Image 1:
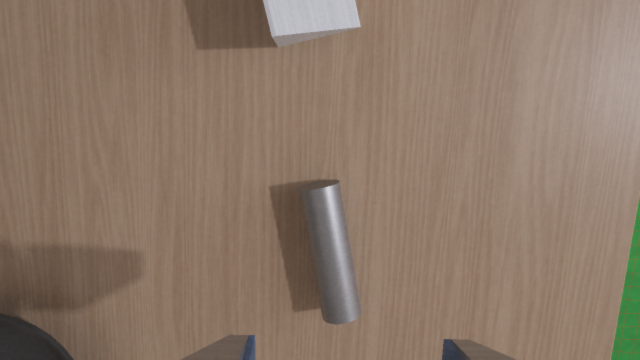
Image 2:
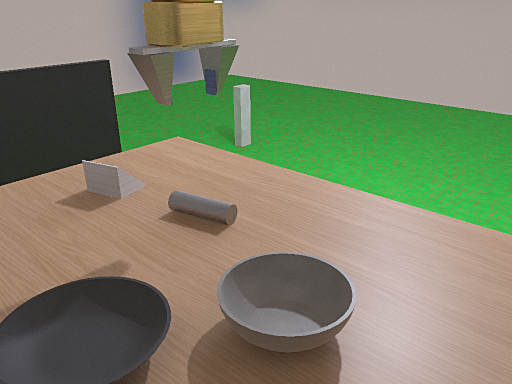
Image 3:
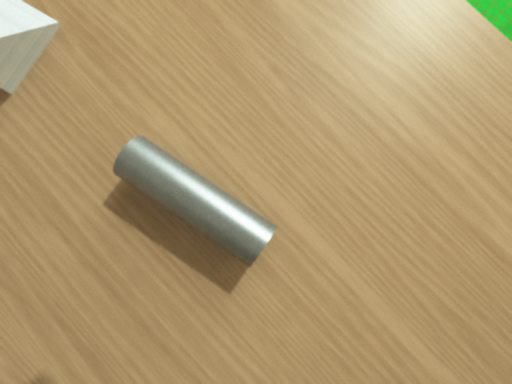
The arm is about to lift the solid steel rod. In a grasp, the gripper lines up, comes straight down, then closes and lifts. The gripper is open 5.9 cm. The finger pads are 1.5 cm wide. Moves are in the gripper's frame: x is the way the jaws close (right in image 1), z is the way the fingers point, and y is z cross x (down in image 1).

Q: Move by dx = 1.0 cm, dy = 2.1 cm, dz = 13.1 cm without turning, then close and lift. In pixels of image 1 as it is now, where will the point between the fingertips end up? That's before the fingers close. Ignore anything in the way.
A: (346, 268)

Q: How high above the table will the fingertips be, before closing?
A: 0.8 cm

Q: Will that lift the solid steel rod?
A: Yes

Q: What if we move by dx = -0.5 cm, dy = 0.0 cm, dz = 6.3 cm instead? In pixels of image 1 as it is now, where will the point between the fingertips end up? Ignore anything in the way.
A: (326, 279)

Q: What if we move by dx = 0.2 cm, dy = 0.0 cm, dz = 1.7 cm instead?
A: (349, 330)

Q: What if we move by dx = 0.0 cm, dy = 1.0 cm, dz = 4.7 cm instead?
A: (338, 316)
